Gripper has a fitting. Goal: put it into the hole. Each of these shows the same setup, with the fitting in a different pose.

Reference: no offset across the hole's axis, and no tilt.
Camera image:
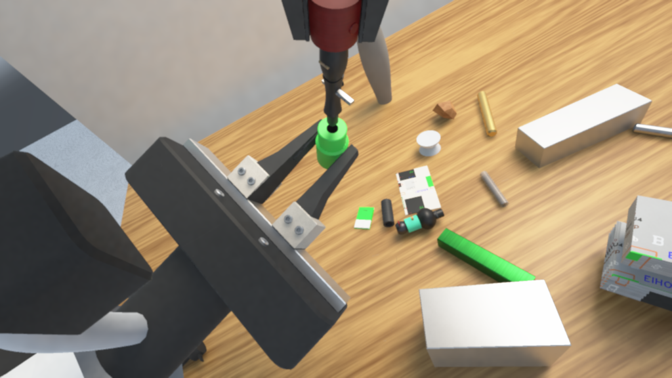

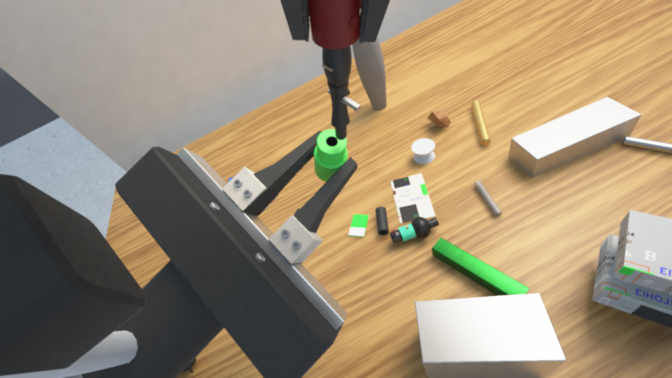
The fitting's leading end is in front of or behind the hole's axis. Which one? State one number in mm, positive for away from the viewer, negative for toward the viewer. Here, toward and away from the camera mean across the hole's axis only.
-1
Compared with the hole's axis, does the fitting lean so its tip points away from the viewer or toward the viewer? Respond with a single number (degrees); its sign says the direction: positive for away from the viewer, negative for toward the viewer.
-9
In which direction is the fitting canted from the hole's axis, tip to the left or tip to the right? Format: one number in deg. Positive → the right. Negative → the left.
7
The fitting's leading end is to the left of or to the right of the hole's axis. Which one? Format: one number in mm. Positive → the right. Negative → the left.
4
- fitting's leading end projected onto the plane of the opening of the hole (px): [340, 143]

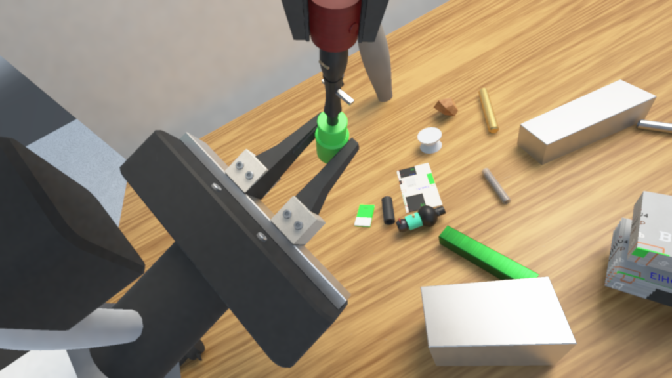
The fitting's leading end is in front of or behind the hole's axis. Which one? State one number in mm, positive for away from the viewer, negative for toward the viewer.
-1
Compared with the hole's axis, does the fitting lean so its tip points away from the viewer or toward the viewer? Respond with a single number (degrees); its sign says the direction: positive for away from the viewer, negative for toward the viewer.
0
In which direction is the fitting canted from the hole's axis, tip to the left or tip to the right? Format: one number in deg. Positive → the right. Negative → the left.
0
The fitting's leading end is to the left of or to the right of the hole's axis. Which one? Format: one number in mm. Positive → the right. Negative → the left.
0
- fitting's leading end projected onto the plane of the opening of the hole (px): [332, 122]

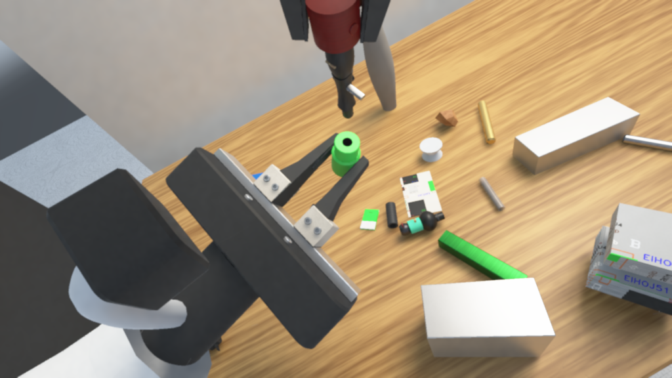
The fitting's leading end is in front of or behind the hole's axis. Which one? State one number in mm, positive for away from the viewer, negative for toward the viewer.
-1
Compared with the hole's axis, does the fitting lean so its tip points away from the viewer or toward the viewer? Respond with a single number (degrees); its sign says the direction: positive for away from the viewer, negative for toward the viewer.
5
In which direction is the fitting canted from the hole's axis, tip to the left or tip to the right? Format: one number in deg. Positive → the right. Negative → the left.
7
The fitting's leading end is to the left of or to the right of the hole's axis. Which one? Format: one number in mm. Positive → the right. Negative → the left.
-1
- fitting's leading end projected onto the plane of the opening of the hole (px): [345, 143]

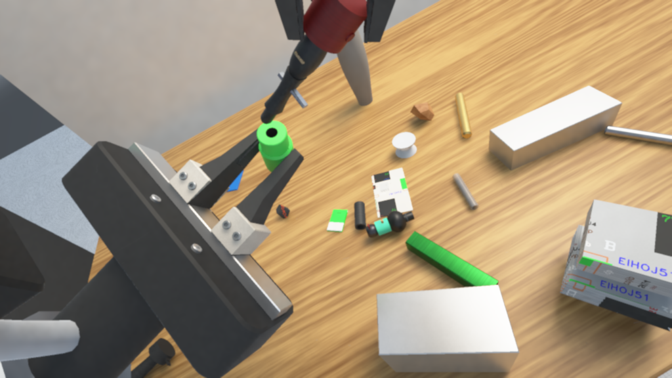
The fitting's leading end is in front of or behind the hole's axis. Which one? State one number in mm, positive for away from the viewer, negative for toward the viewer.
-1
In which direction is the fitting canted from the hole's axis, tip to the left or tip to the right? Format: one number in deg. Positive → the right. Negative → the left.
-33
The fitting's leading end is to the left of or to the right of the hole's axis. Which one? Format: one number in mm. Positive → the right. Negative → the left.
-1
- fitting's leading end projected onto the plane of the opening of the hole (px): [270, 135]

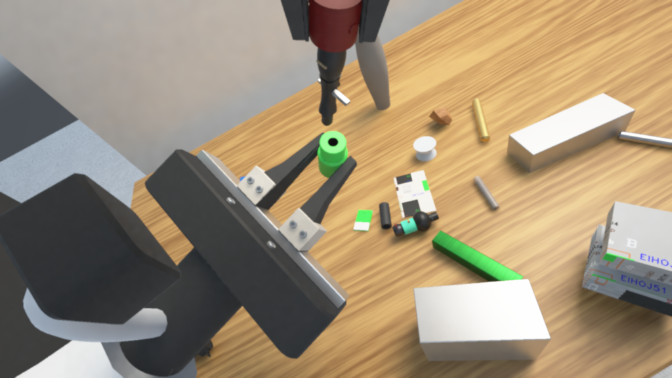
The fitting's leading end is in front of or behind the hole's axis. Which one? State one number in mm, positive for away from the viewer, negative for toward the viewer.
-2
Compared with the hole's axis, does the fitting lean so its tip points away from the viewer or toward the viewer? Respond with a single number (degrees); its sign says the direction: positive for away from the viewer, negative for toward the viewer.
0
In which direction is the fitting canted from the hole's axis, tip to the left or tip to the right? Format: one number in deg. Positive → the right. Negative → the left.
-3
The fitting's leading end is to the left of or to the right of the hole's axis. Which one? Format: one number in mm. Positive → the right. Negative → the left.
-3
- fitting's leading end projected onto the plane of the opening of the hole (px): [327, 145]

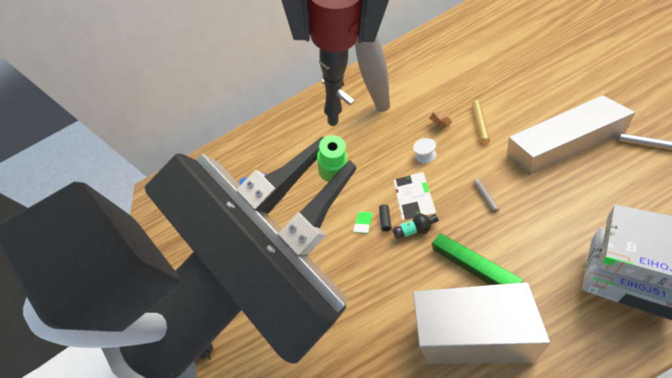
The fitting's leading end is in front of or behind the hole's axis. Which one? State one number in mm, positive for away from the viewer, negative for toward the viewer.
0
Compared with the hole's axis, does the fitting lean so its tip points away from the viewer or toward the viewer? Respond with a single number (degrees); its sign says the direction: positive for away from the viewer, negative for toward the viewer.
0
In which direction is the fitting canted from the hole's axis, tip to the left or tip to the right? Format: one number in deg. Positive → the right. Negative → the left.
0
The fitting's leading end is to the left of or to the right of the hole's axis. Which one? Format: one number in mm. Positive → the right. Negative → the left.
0
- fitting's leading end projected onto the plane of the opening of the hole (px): [332, 146]

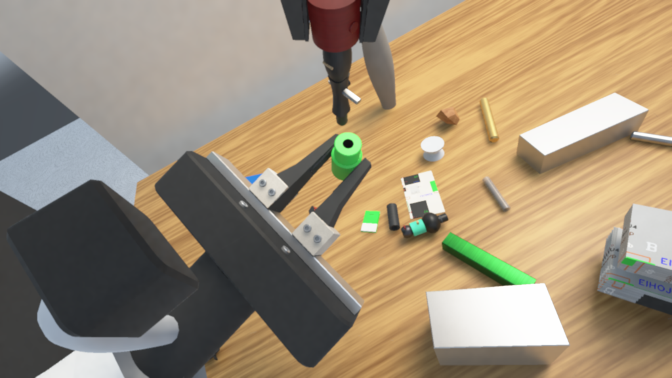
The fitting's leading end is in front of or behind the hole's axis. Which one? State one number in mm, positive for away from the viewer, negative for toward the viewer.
1
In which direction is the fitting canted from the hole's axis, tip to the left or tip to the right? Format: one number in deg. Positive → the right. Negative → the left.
5
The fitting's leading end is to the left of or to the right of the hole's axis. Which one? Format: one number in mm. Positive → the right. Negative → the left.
-4
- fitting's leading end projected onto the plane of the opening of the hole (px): [340, 141]
